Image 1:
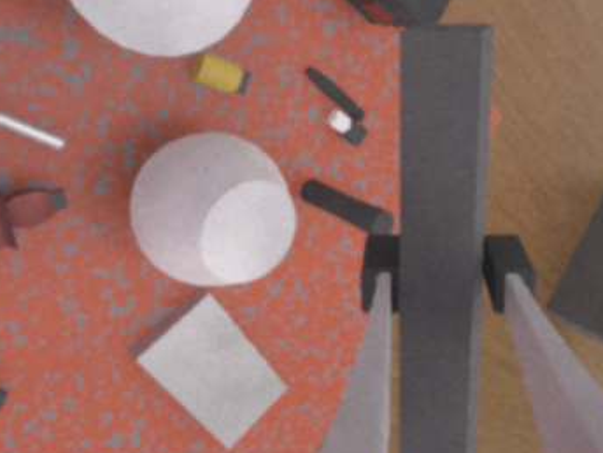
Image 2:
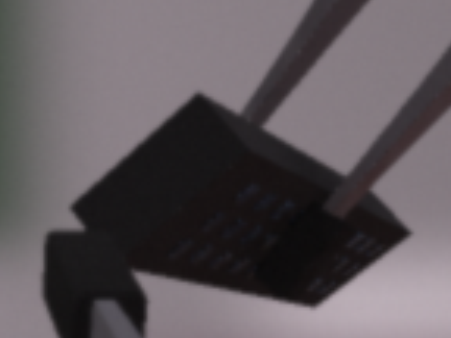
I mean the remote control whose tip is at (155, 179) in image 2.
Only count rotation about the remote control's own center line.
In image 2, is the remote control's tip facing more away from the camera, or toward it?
toward
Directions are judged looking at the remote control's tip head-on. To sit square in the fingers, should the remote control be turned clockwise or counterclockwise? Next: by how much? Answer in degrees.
counterclockwise, 12°
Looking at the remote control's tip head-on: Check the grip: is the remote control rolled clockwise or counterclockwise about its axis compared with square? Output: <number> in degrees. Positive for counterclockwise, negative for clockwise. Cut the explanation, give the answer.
-12
